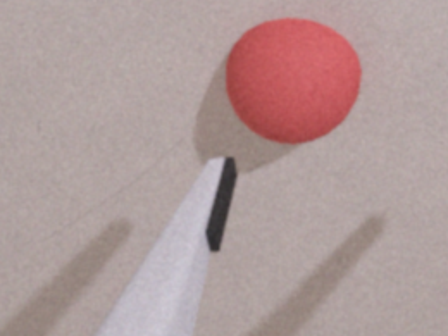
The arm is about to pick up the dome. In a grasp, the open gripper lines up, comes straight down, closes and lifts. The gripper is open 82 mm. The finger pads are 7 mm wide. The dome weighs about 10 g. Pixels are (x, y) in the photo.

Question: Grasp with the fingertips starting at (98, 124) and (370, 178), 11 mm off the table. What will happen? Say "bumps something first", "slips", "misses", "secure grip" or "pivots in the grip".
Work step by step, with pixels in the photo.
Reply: Way in: clear.
Between the pads: nothing. They close 5 mm to the side of it.
Answer: misses
